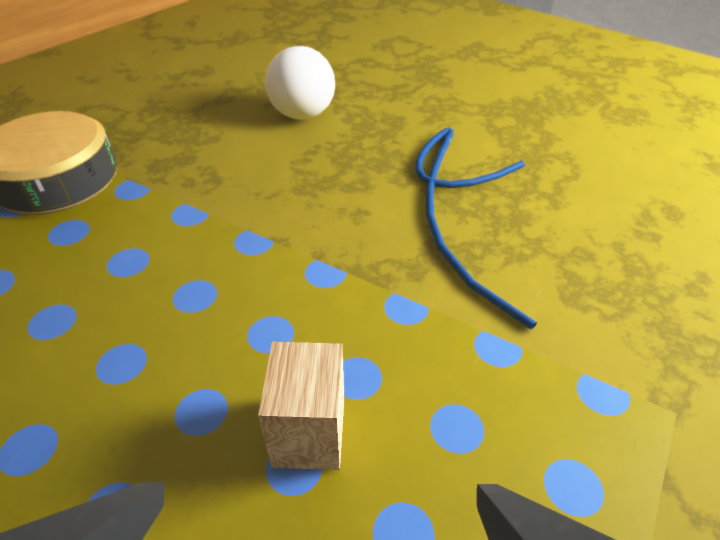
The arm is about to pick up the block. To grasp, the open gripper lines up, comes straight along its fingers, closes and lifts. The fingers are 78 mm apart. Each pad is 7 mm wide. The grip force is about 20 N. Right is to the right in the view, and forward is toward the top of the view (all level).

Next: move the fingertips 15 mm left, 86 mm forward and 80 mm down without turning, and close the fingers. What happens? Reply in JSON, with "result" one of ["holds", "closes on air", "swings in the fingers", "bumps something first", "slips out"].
{"result": "holds"}

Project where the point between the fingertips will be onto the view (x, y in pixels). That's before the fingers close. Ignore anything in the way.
(306, 379)

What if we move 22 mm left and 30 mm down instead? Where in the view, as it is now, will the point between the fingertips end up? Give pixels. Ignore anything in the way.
(248, 537)

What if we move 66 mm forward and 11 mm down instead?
(331, 319)

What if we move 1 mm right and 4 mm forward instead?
(323, 479)
